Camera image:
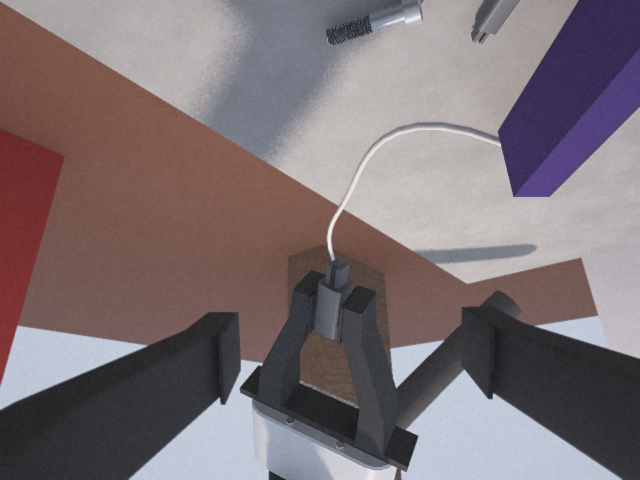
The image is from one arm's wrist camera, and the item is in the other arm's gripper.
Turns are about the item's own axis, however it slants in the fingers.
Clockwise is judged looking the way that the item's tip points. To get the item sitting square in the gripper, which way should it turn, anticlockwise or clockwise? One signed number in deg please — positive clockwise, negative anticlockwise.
8

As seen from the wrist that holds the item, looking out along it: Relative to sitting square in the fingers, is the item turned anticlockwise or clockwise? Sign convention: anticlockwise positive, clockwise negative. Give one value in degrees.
8

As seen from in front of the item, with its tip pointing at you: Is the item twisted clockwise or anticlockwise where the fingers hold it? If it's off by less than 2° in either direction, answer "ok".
Clockwise
